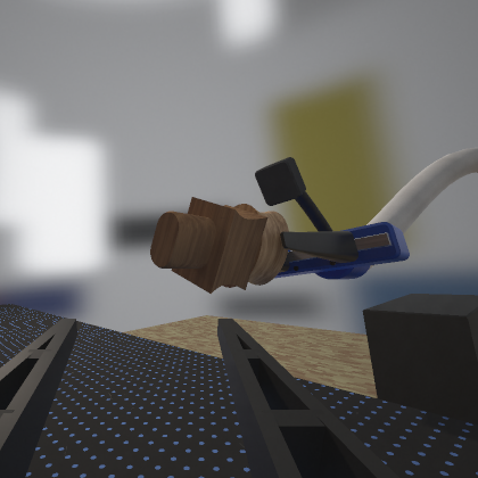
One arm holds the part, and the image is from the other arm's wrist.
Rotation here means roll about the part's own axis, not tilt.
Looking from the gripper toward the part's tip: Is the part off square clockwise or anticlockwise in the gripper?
Anticlockwise
